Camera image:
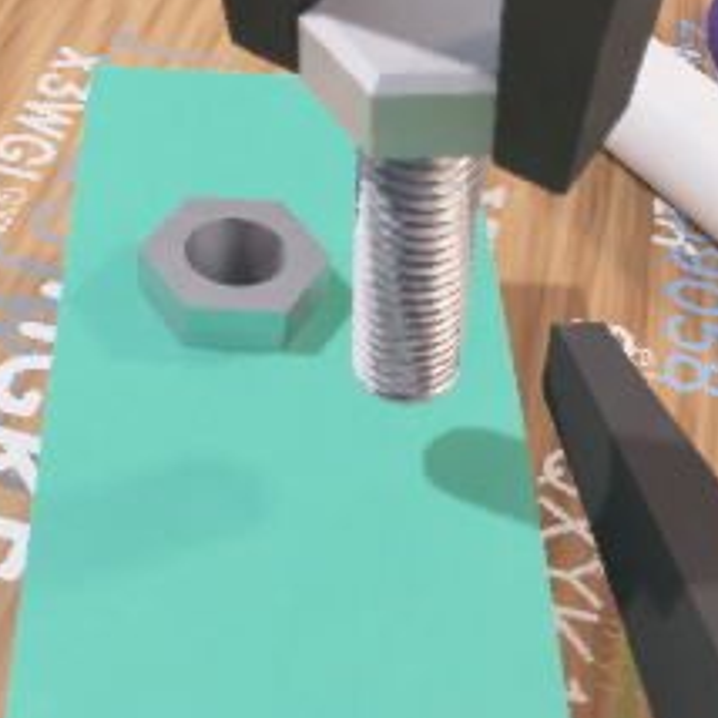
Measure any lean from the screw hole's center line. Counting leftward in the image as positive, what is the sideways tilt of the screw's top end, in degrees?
5°
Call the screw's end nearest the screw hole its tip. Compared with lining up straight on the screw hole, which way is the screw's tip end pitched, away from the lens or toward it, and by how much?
Away from the lens, 10°
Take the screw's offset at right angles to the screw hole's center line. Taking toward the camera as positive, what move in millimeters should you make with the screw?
-19 mm
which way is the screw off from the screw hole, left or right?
right
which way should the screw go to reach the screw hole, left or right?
left
